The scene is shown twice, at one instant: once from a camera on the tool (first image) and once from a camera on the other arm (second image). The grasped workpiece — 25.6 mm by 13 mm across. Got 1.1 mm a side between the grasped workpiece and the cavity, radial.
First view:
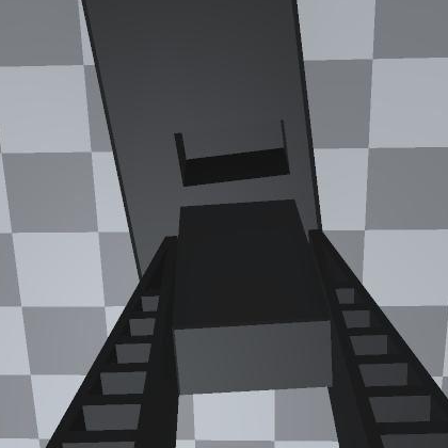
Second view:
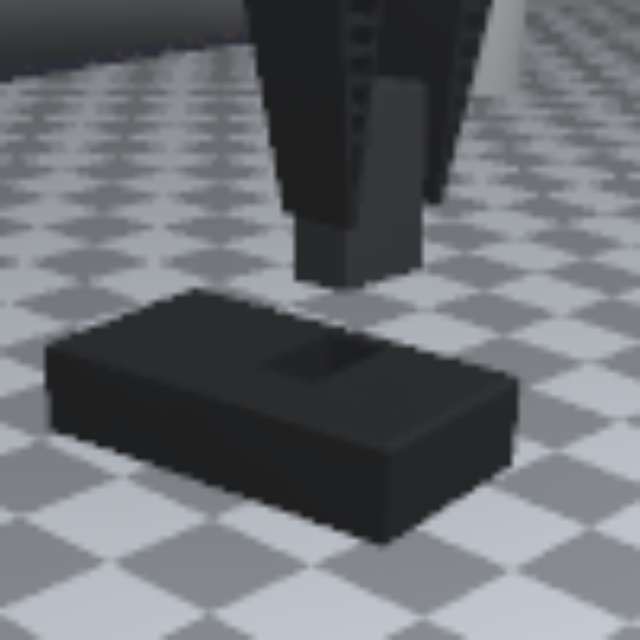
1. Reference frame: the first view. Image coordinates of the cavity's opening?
(232, 154)

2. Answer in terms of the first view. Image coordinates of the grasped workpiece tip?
(238, 228)

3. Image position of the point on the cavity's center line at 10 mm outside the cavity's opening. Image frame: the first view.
(233, 172)

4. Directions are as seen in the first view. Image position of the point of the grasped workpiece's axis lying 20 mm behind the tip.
(245, 281)

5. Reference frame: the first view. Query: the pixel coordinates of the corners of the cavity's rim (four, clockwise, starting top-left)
(173, 133), (283, 119), (290, 174), (183, 186)

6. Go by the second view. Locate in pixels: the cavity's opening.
(321, 357)

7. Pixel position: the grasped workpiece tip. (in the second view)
(358, 276)

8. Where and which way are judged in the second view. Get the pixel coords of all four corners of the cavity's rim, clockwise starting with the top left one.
(253, 366), (329, 333), (386, 349), (312, 383)

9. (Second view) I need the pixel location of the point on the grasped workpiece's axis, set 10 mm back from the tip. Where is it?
(359, 229)

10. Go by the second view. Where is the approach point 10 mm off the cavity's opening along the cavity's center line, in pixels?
(323, 313)

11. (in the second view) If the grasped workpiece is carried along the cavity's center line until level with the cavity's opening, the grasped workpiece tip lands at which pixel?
(354, 366)

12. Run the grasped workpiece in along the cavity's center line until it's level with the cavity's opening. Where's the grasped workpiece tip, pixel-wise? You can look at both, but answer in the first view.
(236, 183)

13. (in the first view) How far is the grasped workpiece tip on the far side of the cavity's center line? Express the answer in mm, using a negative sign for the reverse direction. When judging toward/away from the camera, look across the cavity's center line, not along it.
8.6

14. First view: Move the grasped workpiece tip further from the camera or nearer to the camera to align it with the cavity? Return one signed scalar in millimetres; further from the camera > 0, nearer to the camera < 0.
-8.6

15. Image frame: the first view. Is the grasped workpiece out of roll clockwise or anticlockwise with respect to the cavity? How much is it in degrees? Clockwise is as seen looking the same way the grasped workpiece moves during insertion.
4.3 degrees clockwise

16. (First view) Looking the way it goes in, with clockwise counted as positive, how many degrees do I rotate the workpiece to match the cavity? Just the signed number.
-4.3

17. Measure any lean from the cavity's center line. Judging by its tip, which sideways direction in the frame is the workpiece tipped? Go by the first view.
Left

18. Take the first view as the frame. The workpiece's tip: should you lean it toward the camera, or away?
toward
